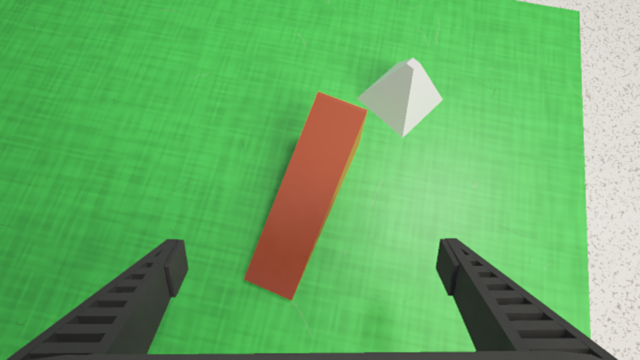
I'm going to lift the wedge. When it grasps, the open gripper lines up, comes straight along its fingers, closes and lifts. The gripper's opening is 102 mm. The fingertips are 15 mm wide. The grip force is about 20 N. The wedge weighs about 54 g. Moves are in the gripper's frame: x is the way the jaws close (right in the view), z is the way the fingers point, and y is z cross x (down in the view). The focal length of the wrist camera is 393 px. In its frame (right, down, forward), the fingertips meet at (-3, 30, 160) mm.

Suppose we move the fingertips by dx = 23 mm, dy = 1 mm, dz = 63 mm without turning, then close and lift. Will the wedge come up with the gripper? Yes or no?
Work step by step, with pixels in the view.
Open fingertips: (261, 188) and (445, 188)
Their height above the table: 10 mm
Way in: clear.
The fingers overlap it by 21 mm from their tips.
Width at the pads: 27 mm
Once gripped, the pads press on it head-on.
Weight: about 54 g
Center of mass: (315, 177)
The pads can hold that.
Answer: Yes
